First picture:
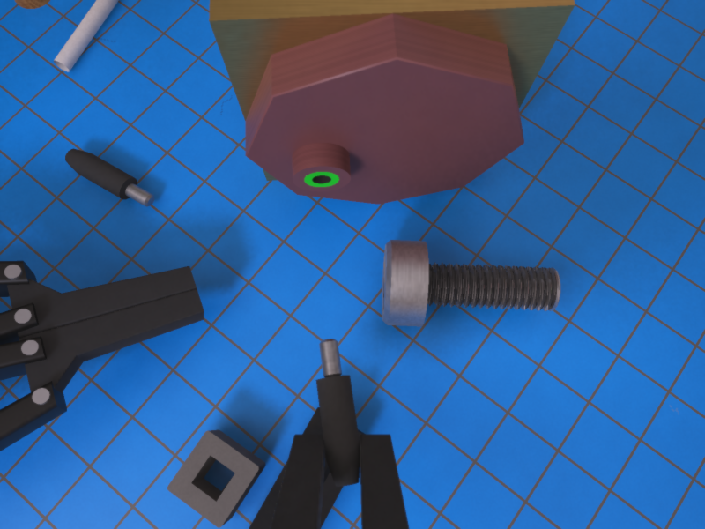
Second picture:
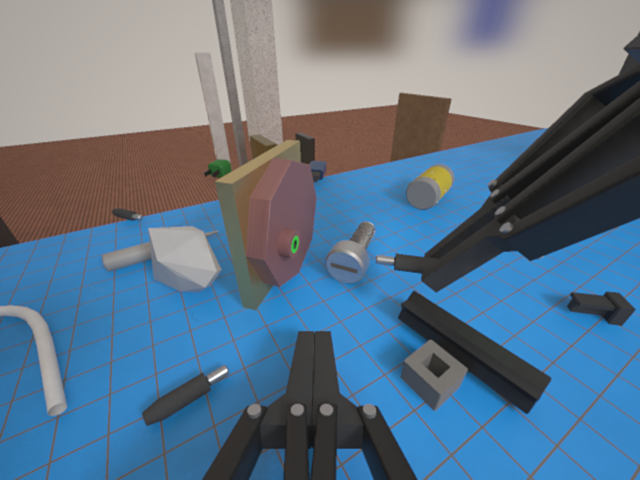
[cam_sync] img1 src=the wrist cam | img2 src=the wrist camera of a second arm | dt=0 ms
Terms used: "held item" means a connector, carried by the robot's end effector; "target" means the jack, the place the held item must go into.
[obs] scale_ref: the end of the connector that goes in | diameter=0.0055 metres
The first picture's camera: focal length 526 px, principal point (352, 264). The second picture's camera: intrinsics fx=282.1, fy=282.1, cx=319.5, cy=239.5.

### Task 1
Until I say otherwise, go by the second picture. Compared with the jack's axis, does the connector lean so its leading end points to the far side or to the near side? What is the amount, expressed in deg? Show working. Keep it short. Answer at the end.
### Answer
If it were straight, the connector would be seen about 86° from end-on
It's seen about 90° from end-on
Its back end leans 90 - 86 = 4° to the far side, so its leading end points to the near side
=> near side, 4°

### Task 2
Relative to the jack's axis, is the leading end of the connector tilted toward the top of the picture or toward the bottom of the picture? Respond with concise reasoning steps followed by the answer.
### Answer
Leading end at (375, 259)
20 mm back along its center line: (410, 263)
If it were straight, that would be at (410, 265)
The difference has a component of 1.9 px toward the top of the picture
At about 1.74 px/mm, that's 1.9 / 1.74 = 1.1 mm
Its back end leans asin(1.1 / 20) = 3° that way, so its leading end points toward the bottom of the picture
=> down
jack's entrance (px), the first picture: (321, 179)
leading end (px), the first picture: (328, 339)
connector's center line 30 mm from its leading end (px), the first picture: (342, 446)
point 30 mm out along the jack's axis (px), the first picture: (325, 269)
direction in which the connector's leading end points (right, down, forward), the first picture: [-0.15, -0.95, 0.28]
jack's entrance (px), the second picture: (295, 244)
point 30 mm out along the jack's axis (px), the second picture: (340, 252)
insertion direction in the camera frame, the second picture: [-0.95, -0.17, 0.27]
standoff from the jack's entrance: 51.6 mm
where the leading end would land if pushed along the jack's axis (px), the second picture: (295, 244)
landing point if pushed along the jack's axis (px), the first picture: (321, 179)
